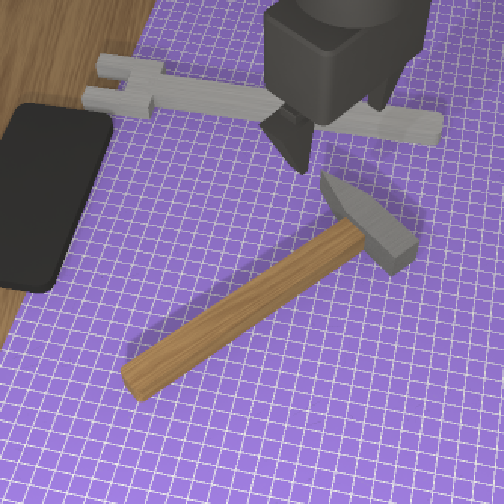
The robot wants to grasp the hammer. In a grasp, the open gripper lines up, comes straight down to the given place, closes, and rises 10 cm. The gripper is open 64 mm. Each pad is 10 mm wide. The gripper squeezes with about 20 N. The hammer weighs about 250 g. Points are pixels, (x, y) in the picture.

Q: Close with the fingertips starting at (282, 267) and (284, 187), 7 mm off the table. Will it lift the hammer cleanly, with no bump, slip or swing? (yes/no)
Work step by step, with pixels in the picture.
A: Way in: a finger hits the hammer at (288, 259).
Answer: no
